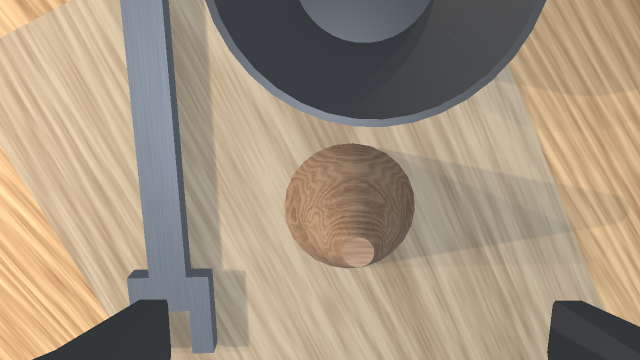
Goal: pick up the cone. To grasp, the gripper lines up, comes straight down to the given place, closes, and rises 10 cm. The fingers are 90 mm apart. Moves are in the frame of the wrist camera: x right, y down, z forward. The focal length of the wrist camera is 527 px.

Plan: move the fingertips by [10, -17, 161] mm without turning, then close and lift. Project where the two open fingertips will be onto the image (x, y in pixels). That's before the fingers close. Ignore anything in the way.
[272, 212] and [438, 212]

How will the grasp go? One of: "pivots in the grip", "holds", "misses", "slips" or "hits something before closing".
holds
